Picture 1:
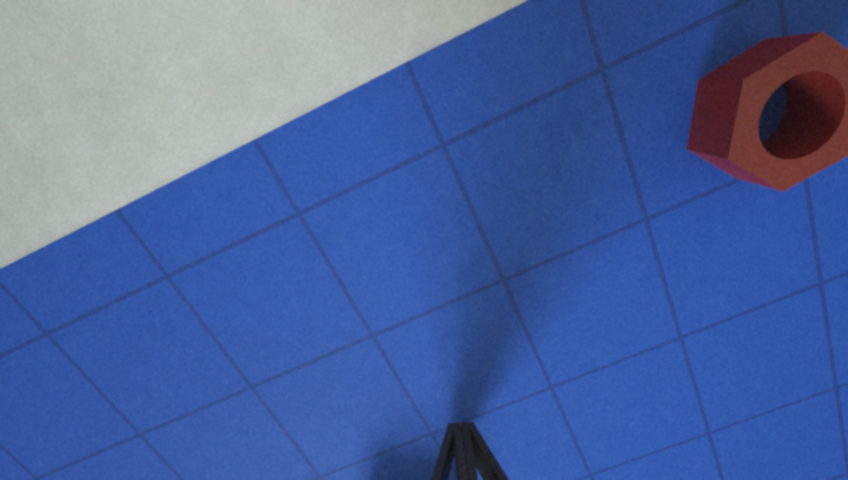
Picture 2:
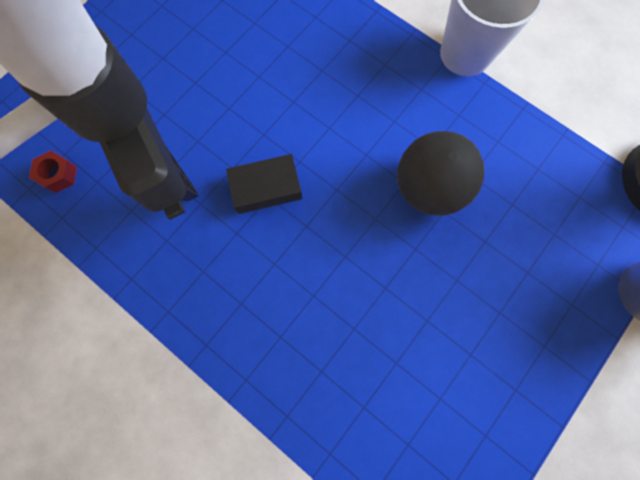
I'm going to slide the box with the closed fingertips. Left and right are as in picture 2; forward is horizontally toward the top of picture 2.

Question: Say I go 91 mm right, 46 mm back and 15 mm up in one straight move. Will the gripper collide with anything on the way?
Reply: Yes
